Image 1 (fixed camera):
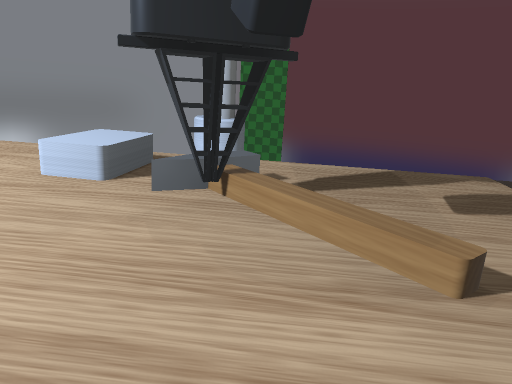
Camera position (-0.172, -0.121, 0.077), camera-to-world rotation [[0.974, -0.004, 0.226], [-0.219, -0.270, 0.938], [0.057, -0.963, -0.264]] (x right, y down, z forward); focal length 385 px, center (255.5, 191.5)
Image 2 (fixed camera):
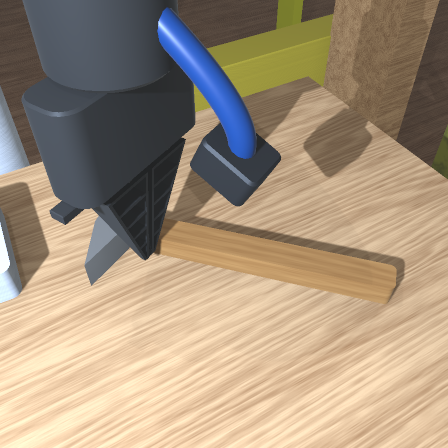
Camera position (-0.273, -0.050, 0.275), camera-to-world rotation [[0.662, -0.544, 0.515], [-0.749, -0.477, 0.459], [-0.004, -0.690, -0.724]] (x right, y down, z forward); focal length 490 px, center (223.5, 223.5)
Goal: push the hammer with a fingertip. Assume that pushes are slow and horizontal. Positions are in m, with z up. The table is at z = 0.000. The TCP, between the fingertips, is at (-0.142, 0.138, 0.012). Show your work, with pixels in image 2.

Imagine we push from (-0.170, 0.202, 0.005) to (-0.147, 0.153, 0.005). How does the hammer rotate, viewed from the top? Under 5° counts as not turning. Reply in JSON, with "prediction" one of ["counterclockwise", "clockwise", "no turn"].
Center of mass: (136, 225)
Path: (62, 237) to (129, 252)
Looking along the push, its line passes 0.021 m right of the center of mass.
Pushing on the right turns it counterclockwise.
Answer: {"prediction": "counterclockwise"}
